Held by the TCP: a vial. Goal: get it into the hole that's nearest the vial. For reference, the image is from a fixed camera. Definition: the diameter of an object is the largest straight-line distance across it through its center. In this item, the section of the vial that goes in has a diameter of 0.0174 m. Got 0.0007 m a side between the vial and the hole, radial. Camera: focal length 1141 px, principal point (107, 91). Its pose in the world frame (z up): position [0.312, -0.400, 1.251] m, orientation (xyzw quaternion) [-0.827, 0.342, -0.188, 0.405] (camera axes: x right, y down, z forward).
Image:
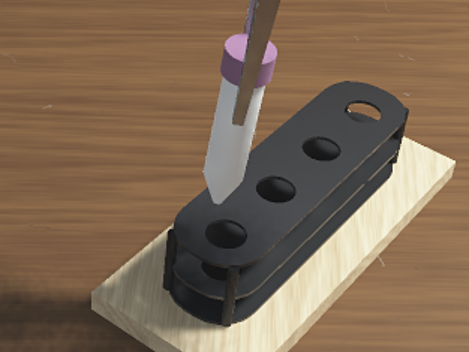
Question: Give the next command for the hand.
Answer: Swing the vial's rear end 4° left, pivoting on its lower end. Shift the vial 6 mm right and 2 mm toward the camera. Then push it straight in.

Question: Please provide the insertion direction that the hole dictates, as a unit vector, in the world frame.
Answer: [0.00, 0.00, -1.00]

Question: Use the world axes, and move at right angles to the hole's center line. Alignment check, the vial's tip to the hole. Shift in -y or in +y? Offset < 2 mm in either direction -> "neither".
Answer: -y

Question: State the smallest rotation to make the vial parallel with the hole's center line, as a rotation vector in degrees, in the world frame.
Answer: [-3, -3, 0]

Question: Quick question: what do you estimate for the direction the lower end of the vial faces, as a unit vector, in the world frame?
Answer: [-0.04, 0.06, -1.00]

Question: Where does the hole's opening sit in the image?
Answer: (226, 233)

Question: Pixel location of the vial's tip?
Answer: (217, 200)

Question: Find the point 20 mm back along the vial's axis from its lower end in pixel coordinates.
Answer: (225, 166)

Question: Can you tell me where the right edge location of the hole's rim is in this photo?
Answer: (247, 236)

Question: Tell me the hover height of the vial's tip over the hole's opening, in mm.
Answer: 17

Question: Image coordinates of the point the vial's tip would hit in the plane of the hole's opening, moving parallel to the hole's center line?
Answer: (213, 229)

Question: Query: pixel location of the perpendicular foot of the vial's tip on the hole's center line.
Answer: (229, 204)
